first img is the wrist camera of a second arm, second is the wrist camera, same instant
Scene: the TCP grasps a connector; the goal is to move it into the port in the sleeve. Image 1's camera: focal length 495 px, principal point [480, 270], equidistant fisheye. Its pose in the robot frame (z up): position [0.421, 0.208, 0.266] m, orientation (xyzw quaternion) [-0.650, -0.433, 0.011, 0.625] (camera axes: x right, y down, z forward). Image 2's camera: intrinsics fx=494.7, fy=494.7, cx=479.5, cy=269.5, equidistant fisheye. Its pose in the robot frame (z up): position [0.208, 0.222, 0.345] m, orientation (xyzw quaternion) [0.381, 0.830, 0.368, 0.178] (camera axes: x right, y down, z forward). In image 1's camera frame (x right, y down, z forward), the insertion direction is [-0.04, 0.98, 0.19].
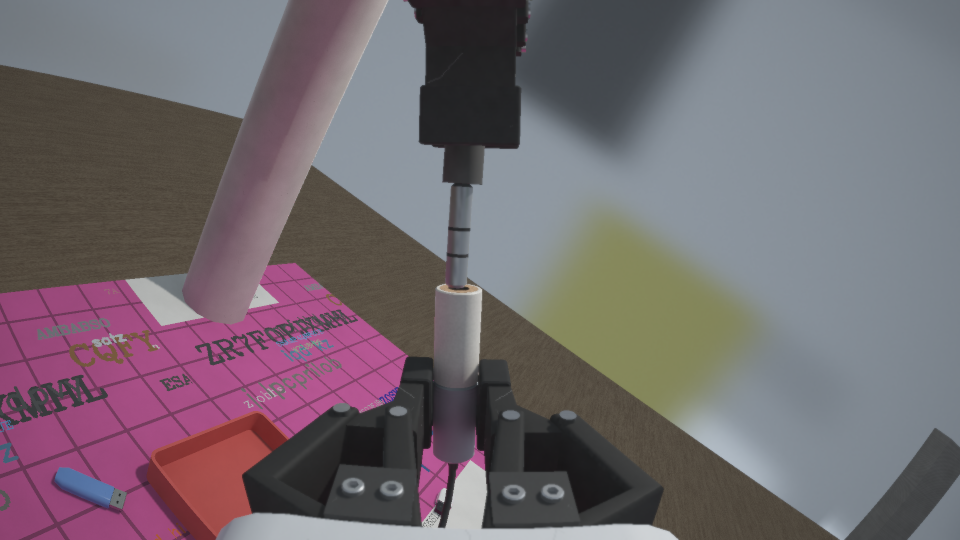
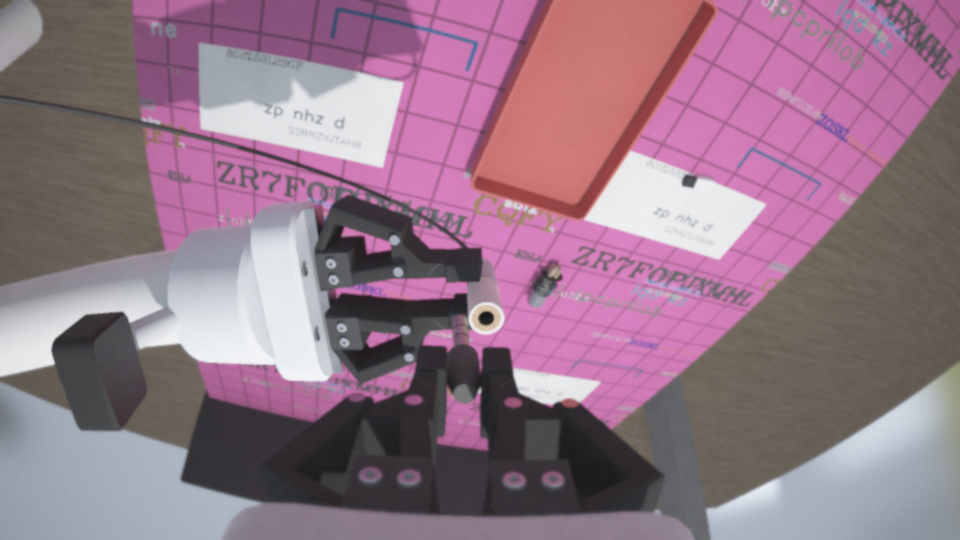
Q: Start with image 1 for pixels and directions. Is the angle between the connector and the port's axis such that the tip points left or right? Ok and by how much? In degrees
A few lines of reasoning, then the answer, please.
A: Tip at [455, 286]
30 mm back along its center line: [462, 183]
If it were straight, that would be at [459, 183]
The difference has a component of 2.6 px right
At about 3.52 px/mm, that's 2.6 / 3.52 = 0.7 mm
Its rear end leans asin(0.7 / 30) = 1° that way, so its tip points left
Final answer: Left, 1°

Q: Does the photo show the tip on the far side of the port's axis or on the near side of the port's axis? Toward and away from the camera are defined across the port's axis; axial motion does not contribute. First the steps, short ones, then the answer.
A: Image 1: tip at [455, 286], port at [458, 288]
Image 2: tip at [459, 321], port at [486, 318]
Let g be the gap along the axis, d the offset away from image 1's camera, and s the offset to the right in image 1
s ≈ -1.0 mm
In image 1 it looks 0.4 mm out along the axis: 0.97 g + 0.22 d = 0.4
In image 2 it looks -10.8 mm across the axis (right is positive): 1.0 d - 0.06 s = -10.8
Solving: g = 2.9 mm, d = -10.9 mm
Final answer: Near side

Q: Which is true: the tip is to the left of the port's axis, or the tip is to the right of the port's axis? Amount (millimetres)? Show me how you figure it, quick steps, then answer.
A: Tip at [455, 286], port at [458, 288]
Gap along the axis ≈ 3.0 mm
Pushed straight in, it lands at [455, 296]
Its miss has a component of 3.3 px left
Scale that way ≈ 3.29 px/mm
Offset = 3.3 / 3.29 = 1.0 mm
Final answer: Left, 1.0 mm
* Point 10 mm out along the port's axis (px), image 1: [460, 257]
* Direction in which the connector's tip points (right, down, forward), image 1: [-0.07, 0.98, 0.16]
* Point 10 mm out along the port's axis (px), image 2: [487, 328]
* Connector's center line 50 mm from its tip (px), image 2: [464, 389]
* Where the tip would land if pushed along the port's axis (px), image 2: [459, 318]

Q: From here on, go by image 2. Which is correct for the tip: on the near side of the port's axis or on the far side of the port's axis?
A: Near side
